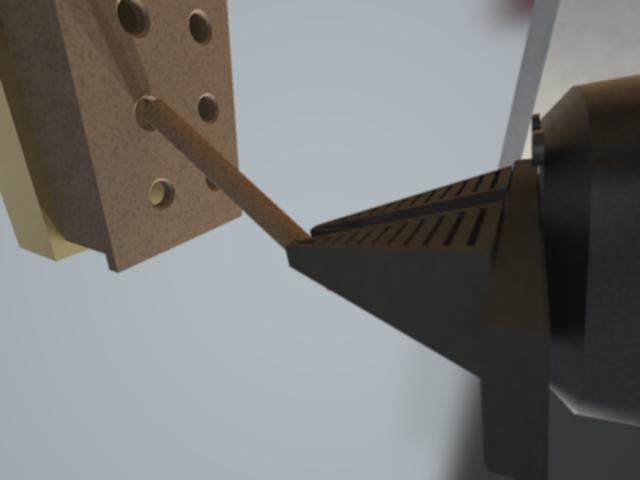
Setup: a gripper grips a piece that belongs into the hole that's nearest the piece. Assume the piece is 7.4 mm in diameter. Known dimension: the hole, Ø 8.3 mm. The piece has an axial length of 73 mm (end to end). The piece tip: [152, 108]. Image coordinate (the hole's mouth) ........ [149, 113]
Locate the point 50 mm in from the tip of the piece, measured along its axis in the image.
[278, 224]
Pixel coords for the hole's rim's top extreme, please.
[148, 98]
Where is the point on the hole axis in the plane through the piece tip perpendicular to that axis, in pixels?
[153, 114]
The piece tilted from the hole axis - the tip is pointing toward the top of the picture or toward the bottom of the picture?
up
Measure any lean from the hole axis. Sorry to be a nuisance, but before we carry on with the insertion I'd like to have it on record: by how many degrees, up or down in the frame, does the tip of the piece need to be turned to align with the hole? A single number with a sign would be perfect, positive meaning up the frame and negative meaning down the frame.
-33°
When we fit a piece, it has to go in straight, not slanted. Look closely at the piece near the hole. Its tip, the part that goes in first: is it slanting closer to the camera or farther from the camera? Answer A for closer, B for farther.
A
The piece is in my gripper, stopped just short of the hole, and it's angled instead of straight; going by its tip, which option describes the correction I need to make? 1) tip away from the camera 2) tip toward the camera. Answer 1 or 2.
1
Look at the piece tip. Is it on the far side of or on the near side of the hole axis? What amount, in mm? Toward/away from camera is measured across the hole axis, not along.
near side, 0.3 mm
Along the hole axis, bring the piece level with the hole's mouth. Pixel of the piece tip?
[148, 108]
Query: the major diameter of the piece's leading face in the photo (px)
19 px
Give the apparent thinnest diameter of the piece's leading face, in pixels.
13 px
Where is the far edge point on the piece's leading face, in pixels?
[159, 108]
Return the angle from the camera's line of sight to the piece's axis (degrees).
53°
